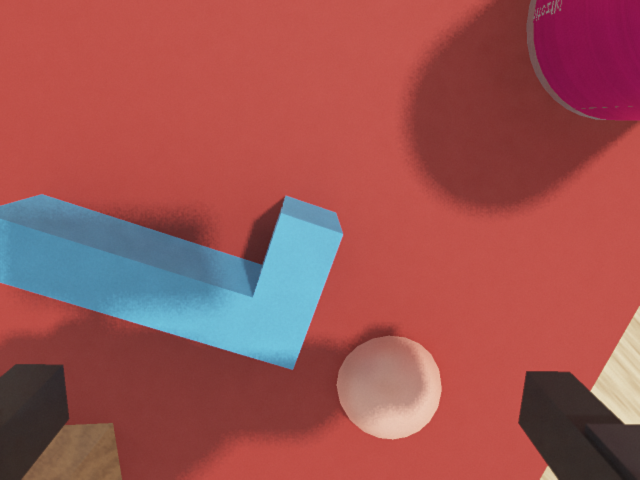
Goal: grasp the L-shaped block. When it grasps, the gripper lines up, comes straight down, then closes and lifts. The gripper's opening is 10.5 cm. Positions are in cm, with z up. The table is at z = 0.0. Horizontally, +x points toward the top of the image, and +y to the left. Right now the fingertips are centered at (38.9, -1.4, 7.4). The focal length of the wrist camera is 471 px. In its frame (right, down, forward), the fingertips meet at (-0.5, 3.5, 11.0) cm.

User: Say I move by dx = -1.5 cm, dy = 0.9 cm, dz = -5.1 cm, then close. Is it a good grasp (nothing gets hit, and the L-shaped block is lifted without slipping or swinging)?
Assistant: No
